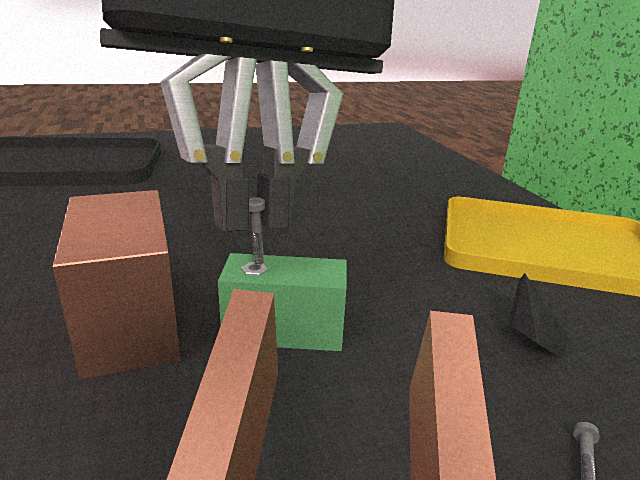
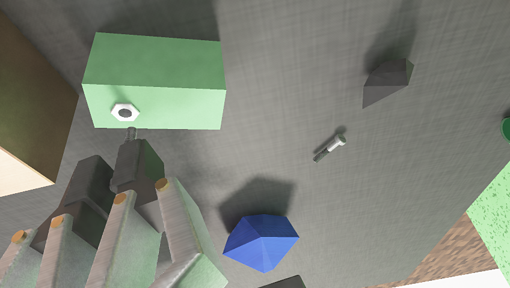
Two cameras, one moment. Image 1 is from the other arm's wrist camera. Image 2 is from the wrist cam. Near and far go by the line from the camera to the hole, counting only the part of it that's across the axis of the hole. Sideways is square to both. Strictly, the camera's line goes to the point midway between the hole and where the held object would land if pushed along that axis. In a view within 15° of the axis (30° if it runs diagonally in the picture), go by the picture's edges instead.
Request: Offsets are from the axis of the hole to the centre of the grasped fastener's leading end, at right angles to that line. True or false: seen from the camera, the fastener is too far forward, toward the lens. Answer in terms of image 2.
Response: False
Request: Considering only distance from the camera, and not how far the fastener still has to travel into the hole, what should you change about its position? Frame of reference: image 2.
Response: Move it closer to the camera
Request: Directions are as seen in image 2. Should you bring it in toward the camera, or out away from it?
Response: In toward the camera
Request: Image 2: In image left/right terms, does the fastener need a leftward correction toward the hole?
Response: Yes
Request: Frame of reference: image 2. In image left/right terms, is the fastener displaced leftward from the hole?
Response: No
